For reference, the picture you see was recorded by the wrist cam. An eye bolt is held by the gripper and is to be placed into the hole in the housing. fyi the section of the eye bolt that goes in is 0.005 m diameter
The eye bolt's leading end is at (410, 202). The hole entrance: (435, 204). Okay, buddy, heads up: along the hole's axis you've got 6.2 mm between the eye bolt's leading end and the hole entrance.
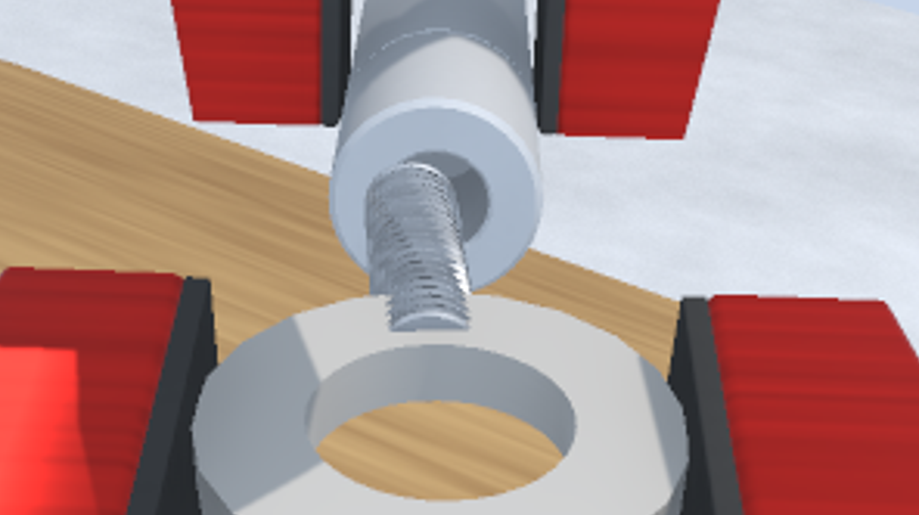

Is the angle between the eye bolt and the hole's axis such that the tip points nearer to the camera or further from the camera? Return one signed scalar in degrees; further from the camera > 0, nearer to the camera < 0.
-3
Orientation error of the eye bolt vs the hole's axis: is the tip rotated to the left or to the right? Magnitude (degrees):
Left, 5°
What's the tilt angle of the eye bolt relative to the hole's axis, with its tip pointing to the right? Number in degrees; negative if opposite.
-5
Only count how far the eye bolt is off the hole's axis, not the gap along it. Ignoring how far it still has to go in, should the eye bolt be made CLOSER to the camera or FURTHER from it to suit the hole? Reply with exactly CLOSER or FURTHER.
FURTHER
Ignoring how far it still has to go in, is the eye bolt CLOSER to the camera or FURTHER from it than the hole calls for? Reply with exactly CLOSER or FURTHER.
CLOSER
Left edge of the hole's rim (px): (382, 200)
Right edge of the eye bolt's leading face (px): (455, 203)
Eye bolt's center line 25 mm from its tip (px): (444, 489)
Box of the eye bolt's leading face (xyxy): [365, 160, 454, 242]
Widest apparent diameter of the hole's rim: 106 px
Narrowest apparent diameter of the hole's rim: 98 px
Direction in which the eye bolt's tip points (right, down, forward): [-0.07, -0.62, 0.78]
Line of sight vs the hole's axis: 24°
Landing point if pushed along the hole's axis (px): (413, 156)
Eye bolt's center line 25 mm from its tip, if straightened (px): (388, 464)
